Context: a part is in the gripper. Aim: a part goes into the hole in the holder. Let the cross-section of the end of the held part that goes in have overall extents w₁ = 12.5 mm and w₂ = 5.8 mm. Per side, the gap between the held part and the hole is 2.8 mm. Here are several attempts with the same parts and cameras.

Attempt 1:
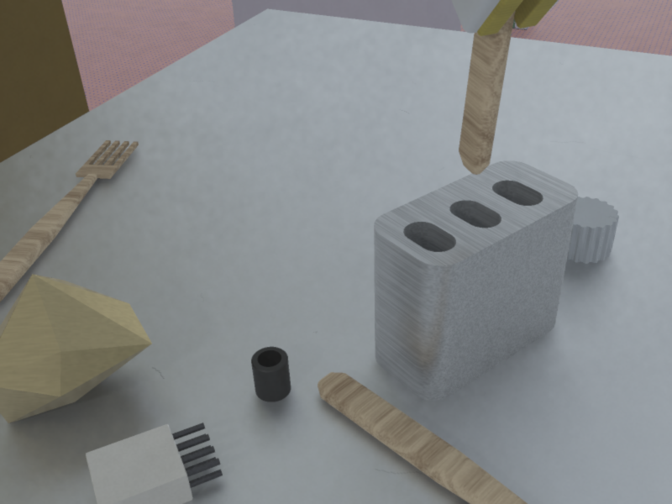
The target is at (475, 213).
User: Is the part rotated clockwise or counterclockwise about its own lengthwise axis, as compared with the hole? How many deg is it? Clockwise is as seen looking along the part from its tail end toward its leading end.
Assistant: clockwise, 14 deg
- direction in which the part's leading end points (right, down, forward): [-0.01, 0.78, 0.63]

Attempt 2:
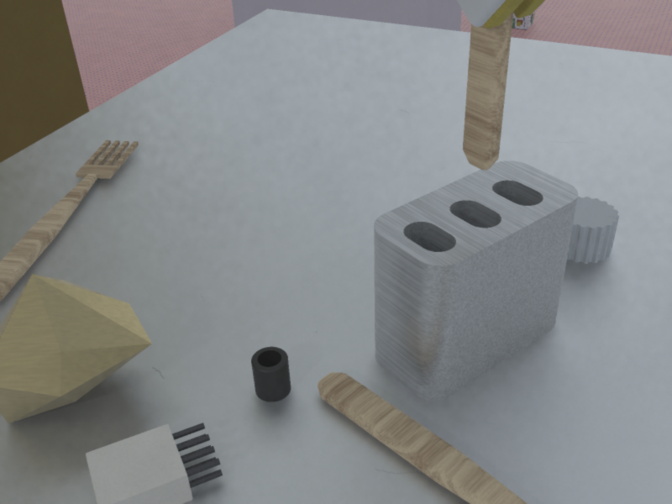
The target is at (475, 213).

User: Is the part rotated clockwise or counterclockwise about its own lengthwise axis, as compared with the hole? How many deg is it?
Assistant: 0 deg
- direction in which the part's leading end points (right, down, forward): [0.04, 0.82, 0.58]

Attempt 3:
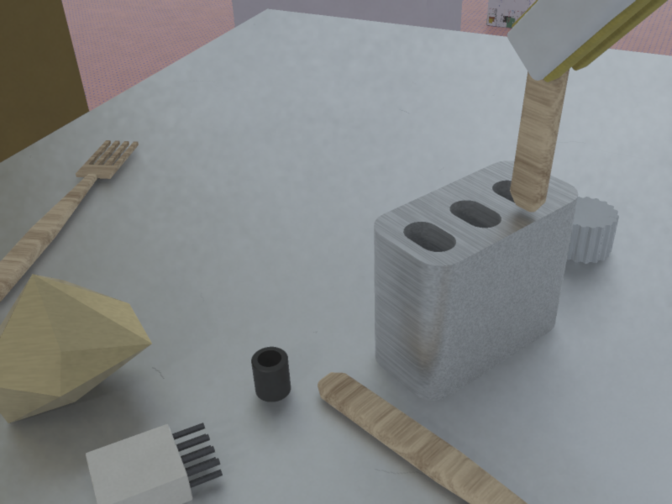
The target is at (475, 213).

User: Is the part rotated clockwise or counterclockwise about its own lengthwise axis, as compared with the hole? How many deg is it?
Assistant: 0 deg

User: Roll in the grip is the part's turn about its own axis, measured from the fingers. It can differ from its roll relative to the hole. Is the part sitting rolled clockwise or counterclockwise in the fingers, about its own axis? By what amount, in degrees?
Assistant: 0 deg
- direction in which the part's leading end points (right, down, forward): [0.00, 0.83, 0.56]
